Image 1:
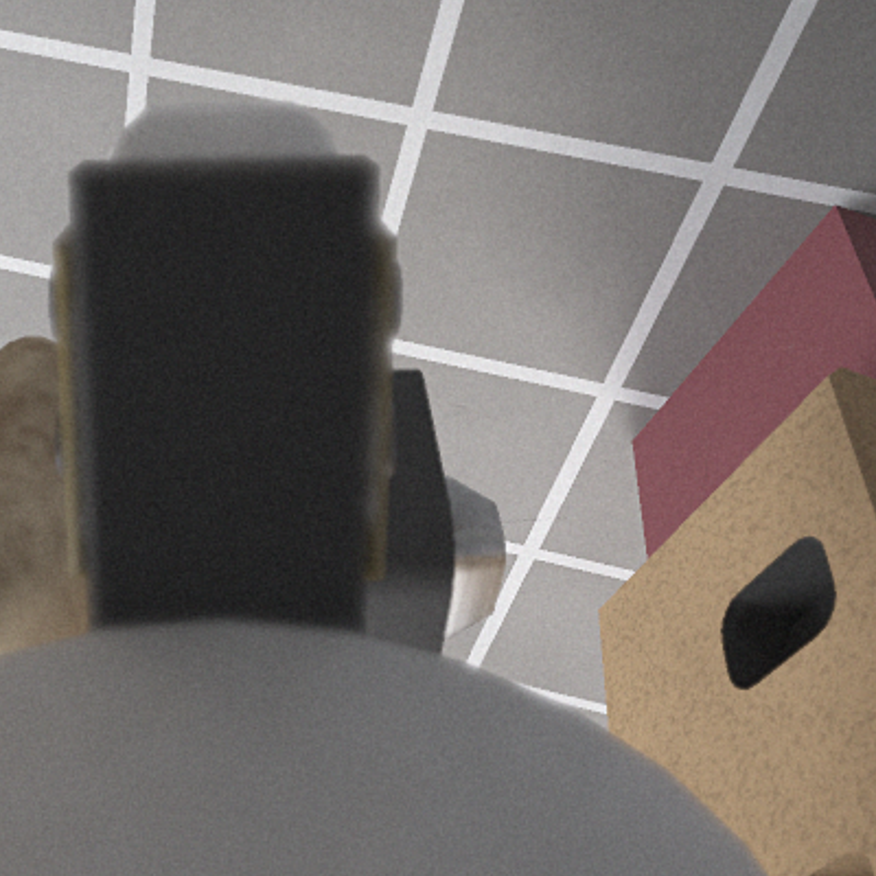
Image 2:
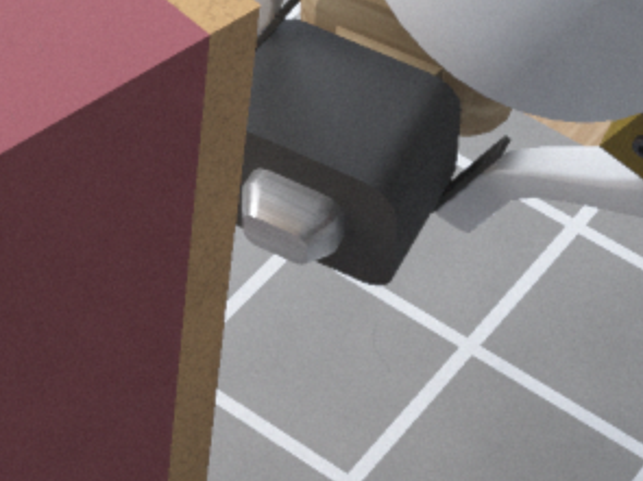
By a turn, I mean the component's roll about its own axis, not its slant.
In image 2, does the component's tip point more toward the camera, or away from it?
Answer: toward
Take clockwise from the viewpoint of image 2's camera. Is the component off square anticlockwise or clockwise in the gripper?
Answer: anticlockwise
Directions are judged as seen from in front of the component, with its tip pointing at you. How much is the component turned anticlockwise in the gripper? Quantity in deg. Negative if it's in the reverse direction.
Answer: 25
